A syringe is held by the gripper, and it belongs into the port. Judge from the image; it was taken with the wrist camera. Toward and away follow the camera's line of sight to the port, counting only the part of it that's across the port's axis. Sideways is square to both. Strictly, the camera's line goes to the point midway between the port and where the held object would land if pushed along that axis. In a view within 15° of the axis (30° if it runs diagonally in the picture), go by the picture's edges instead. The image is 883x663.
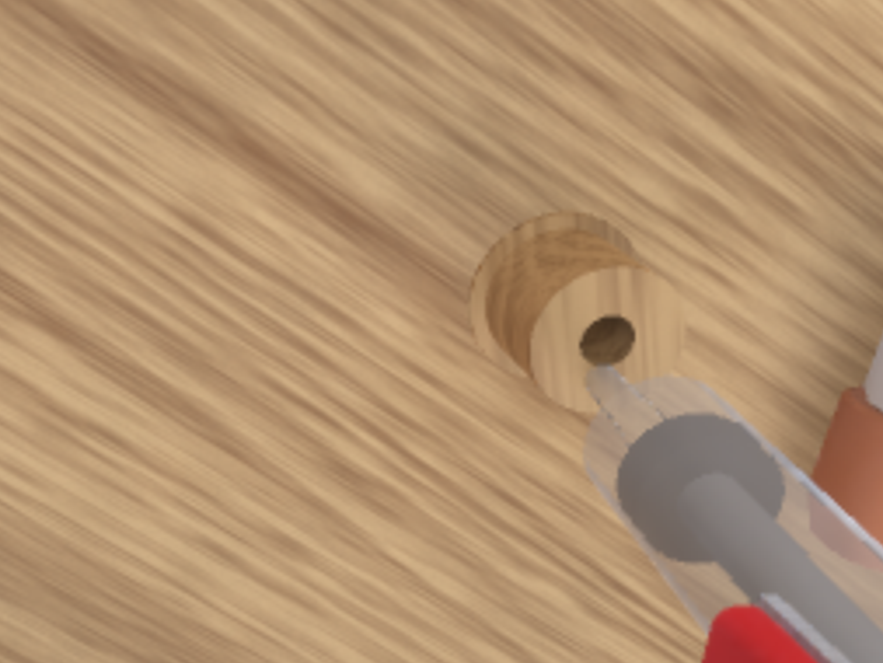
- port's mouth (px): (607, 341)
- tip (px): (601, 380)
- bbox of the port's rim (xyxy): [580, 315, 635, 366]
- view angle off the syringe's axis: 29.5°
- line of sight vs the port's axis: 31.6°
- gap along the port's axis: 1 mm
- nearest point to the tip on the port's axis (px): (611, 344)
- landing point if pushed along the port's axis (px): (597, 376)
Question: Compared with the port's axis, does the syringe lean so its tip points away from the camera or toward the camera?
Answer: away
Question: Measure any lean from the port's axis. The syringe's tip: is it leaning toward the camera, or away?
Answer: away
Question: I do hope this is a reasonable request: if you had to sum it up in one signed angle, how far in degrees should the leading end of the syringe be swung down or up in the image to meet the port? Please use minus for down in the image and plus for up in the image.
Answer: -2.6°
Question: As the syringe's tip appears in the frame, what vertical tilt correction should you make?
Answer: Tip tilted down
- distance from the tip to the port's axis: 5 mm
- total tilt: 4.1°
